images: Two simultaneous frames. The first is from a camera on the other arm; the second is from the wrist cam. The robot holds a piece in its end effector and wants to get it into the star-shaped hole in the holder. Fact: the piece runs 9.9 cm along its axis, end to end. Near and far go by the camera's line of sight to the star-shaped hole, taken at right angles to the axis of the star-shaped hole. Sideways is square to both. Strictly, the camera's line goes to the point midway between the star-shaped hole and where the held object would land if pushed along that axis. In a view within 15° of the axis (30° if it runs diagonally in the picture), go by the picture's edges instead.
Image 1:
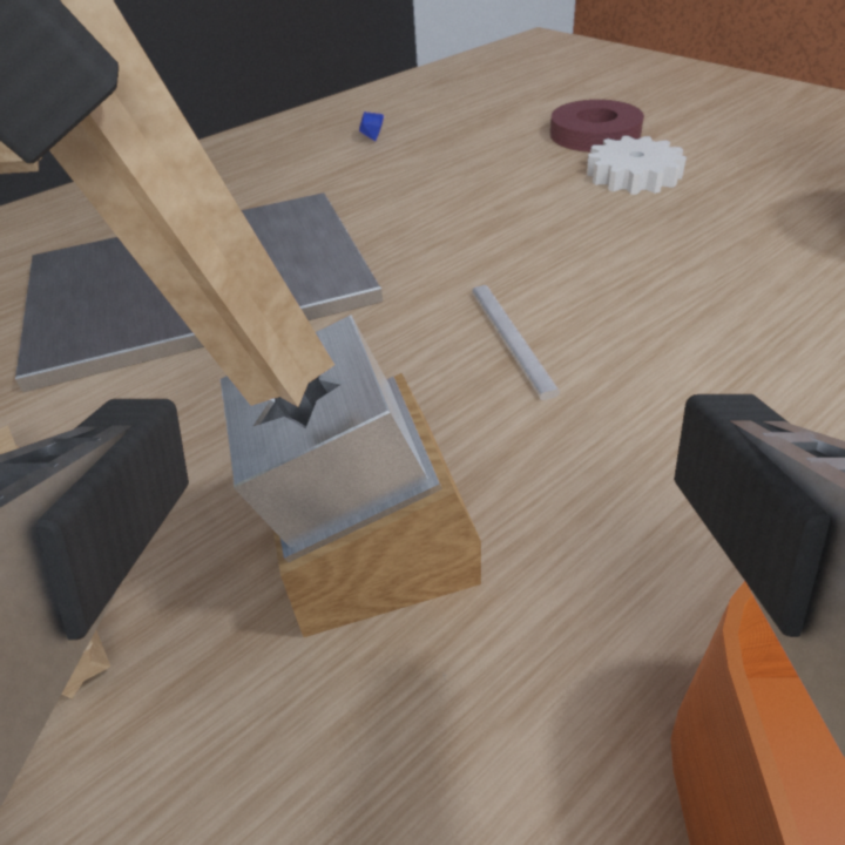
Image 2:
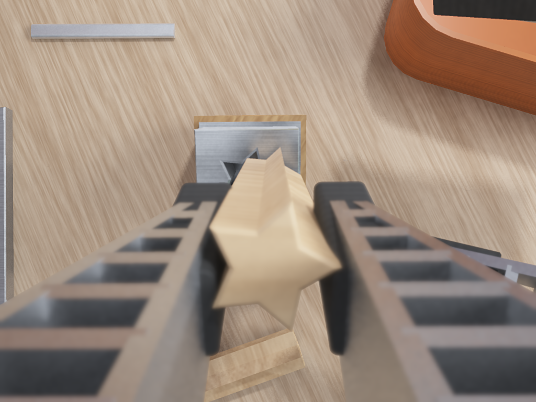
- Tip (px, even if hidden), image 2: [271, 175]
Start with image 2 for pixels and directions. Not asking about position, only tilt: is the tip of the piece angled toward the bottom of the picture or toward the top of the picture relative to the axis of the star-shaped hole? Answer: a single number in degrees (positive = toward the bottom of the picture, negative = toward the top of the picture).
0
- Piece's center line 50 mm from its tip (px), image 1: [141, 159]
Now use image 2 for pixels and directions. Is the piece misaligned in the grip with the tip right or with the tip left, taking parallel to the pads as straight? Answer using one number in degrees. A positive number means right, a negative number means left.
0
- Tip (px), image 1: [291, 378]
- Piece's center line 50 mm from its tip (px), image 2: [270, 202]
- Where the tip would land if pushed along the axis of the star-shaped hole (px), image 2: [271, 171]
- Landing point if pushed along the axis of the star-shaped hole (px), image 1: [315, 412]
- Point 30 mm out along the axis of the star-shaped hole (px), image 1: [226, 292]
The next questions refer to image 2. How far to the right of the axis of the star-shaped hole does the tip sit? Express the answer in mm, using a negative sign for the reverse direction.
8.7
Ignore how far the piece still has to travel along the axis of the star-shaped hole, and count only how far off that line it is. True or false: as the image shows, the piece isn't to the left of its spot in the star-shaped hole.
True
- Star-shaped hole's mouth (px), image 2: [247, 179]
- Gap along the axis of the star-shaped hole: 11.1 mm
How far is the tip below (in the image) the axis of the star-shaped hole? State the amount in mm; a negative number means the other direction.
-3.1
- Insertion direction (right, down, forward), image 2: [0.01, -0.18, 0.98]
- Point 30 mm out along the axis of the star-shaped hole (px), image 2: [242, 193]
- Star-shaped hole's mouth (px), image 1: [296, 393]
